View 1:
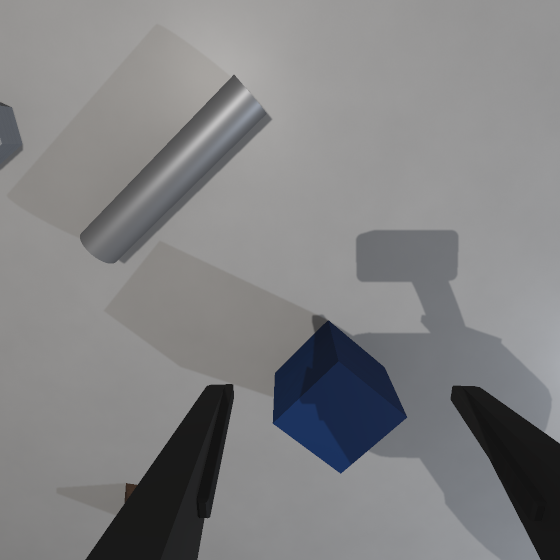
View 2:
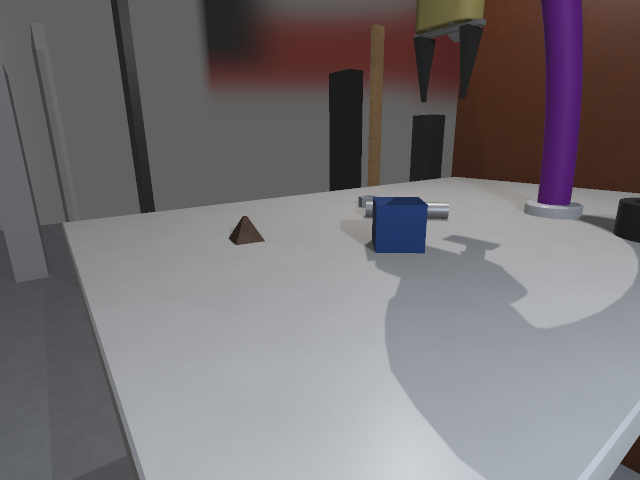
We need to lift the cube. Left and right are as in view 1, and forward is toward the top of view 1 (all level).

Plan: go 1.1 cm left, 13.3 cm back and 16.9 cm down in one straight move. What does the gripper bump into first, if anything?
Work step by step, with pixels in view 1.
Path of the gripper's tip: (342, 391) to (289, 412)
Height above the table: 18.6 cm to 1.8 cm
After 16.1 cm, a finger hits the cube at (338, 408).
Answer: The cube
